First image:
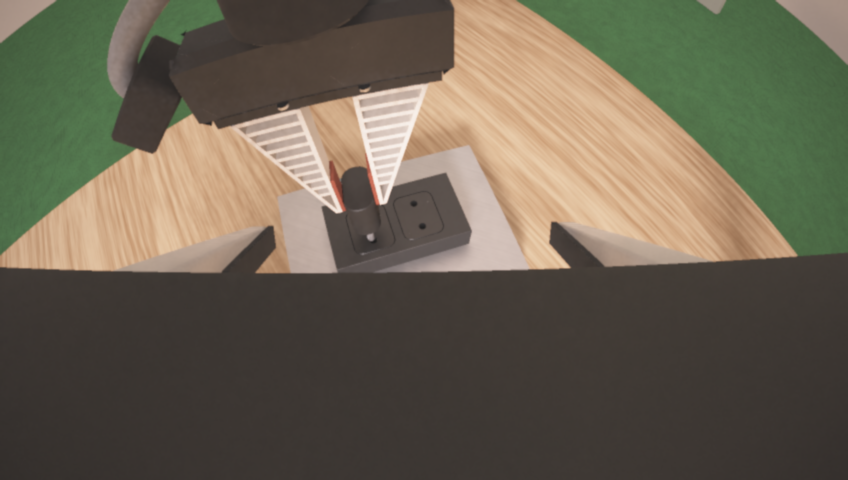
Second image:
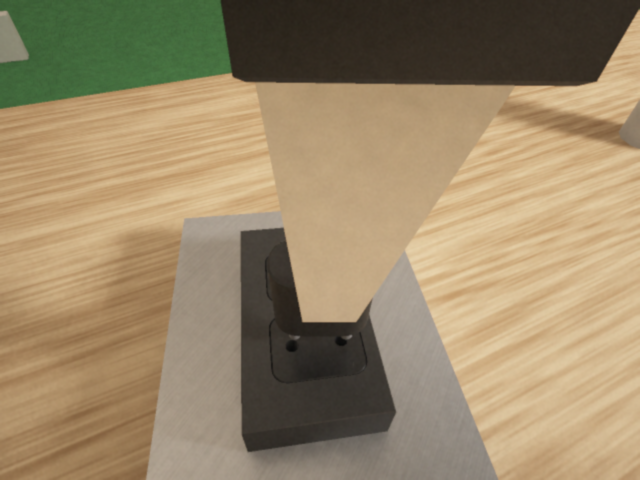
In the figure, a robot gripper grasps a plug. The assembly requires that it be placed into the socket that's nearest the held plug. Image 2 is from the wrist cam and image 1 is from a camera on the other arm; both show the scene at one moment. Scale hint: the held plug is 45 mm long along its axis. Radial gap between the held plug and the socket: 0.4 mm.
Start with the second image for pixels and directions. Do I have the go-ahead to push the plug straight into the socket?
Not yet. Swing the plug's top 3° further from the camera, pivoting on its tip. Twist it 8° anticlockwise, as seen from its top. Shift the plug 1.2 mm to the left. Then push it straight in.
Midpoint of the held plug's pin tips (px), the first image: [369, 225]
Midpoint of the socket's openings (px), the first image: [369, 228]
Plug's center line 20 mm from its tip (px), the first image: [364, 210]
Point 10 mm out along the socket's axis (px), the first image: [368, 221]
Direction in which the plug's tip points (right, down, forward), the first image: [0.05, 0.46, 0.89]
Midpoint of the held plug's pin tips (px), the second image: [320, 334]
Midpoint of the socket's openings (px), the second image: [316, 343]
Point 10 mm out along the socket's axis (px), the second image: [317, 329]
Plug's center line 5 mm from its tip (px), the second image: [320, 328]
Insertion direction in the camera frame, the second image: [-0.03, 0.70, 0.72]
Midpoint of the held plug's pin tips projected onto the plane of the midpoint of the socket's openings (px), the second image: [320, 342]
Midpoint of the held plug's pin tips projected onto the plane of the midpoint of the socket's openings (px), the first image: [370, 229]

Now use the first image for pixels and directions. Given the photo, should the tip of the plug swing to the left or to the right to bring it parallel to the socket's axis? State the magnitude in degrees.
Left, 3°

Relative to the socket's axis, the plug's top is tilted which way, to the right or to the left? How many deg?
Left, 3°

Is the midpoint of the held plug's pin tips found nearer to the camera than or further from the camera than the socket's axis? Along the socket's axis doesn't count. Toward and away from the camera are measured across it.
Nearer

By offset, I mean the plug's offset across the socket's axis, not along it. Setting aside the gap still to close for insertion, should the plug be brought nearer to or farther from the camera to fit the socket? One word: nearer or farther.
farther
